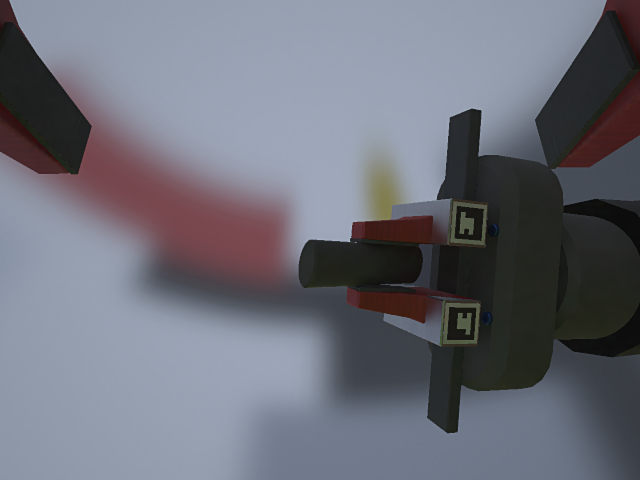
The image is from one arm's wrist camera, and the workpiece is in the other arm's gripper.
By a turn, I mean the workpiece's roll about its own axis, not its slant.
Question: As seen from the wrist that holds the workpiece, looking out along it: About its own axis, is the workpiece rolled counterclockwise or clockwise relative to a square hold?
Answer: Counterclockwise
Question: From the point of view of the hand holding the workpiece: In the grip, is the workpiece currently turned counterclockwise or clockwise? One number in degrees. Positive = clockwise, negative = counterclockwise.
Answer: -8
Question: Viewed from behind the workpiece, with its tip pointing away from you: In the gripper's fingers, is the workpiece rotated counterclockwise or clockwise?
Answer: Counterclockwise
